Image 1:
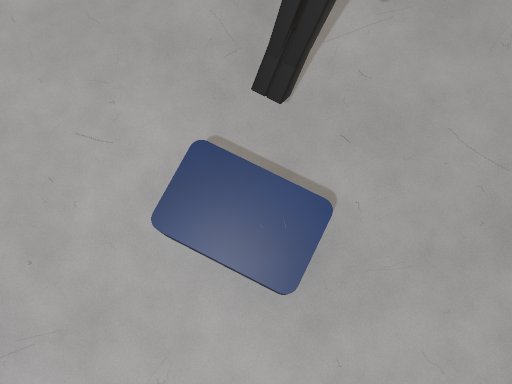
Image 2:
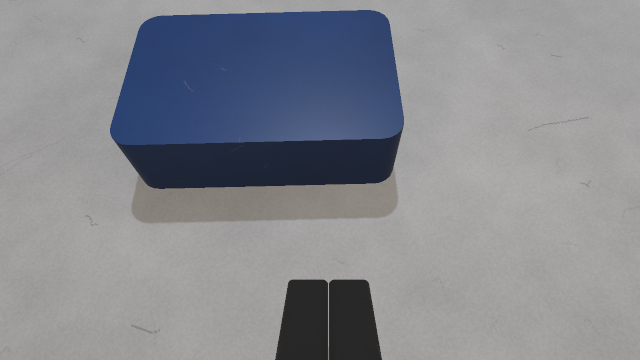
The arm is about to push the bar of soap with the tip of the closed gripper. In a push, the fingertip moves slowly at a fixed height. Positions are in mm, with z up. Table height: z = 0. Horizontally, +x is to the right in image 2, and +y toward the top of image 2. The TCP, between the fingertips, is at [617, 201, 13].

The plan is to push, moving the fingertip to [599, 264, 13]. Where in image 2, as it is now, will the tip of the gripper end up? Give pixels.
[268, 113]

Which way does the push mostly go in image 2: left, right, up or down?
up

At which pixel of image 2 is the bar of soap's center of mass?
[265, 97]

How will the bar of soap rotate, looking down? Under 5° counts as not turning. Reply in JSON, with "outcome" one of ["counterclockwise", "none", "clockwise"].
{"outcome": "none"}
